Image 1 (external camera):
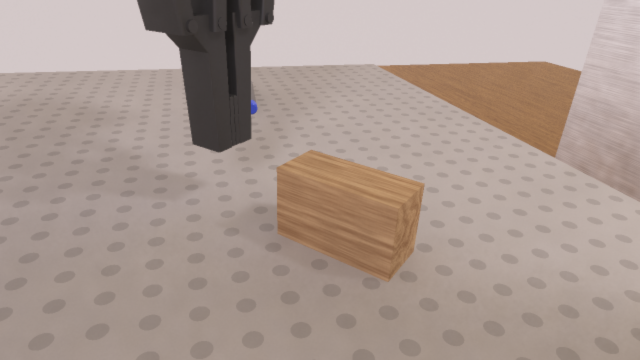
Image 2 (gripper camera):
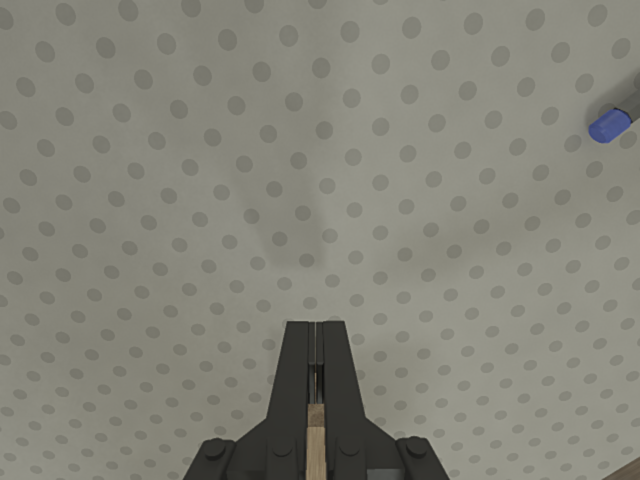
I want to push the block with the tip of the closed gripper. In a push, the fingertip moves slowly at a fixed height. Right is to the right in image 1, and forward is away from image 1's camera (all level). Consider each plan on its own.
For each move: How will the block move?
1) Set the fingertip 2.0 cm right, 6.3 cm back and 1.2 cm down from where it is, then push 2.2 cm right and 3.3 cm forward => It slides, and turns clockwise by about 40° (seen from above).
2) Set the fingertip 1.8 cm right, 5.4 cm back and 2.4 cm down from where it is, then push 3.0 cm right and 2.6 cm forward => It slides, and turns clockwise by about 50° (seen from above).
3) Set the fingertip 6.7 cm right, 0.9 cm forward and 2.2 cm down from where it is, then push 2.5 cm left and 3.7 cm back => It slides, and turns counterclockwise by about 45° (seen from above).
